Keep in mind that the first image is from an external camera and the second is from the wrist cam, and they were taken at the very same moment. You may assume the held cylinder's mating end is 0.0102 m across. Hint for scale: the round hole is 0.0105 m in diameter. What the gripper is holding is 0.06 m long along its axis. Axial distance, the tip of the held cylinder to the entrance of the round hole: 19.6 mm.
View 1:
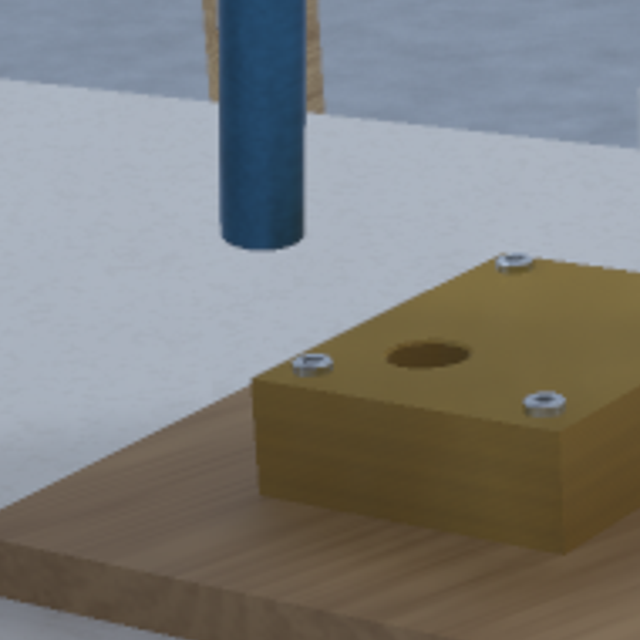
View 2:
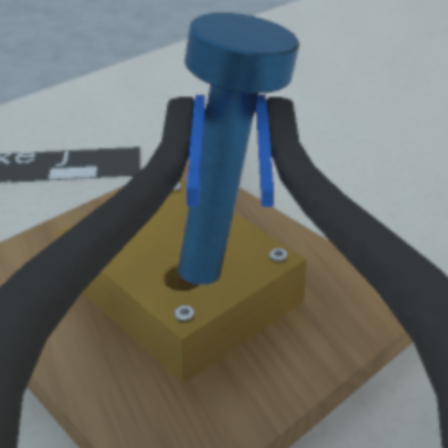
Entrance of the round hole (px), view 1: [427, 353]
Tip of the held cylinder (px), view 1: [262, 232]
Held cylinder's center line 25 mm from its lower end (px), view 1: [262, 37]
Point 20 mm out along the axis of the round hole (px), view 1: [419, 198]
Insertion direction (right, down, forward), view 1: [0.06, 0.93, 0.37]
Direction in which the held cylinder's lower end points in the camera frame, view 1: [-0.01, 0.86, 0.51]
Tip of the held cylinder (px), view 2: [199, 270]
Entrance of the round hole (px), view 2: [183, 276]
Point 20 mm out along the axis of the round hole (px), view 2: [181, 216]
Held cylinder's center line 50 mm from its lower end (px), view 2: [236, 75]
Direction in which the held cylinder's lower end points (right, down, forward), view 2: [-0.17, 0.89, 0.43]
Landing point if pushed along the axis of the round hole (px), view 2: [200, 333]
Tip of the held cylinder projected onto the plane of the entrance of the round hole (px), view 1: [273, 387]
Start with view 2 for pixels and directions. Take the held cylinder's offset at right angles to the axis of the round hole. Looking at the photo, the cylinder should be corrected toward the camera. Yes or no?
No
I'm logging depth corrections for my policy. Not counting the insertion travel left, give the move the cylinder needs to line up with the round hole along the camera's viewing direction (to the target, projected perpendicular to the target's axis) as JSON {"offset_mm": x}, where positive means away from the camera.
{"offset_mm": 20.9}
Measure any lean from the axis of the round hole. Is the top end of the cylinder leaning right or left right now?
Right
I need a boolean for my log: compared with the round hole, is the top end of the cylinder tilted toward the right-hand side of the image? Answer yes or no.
yes
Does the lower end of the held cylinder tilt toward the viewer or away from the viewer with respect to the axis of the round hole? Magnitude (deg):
Toward, 1°
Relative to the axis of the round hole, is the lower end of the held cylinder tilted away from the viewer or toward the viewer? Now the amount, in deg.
Toward, 1°
